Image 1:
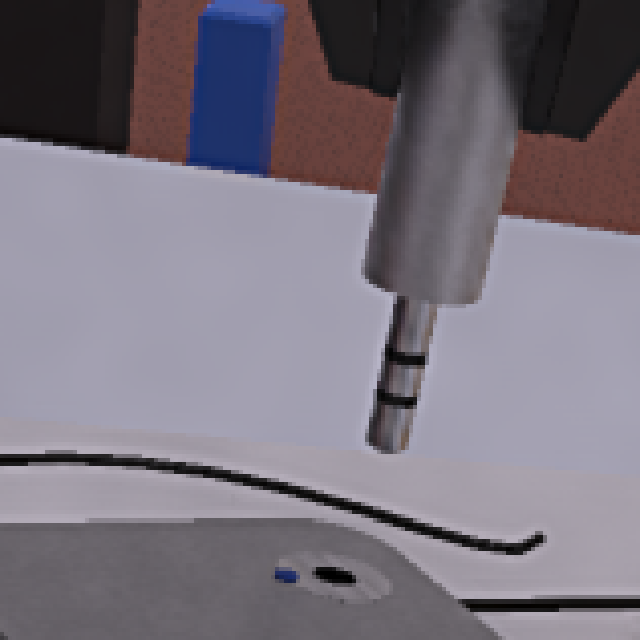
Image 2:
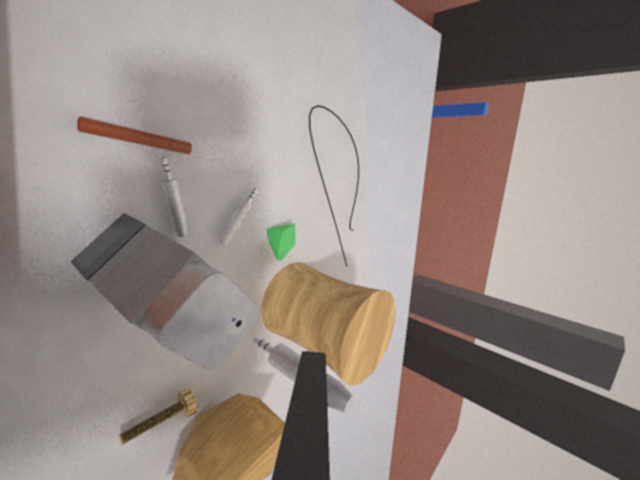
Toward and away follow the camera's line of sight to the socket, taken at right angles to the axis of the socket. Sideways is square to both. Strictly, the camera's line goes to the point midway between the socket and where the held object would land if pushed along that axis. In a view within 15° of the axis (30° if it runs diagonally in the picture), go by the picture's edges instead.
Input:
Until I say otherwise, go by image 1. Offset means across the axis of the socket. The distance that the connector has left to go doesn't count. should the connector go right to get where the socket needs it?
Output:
no
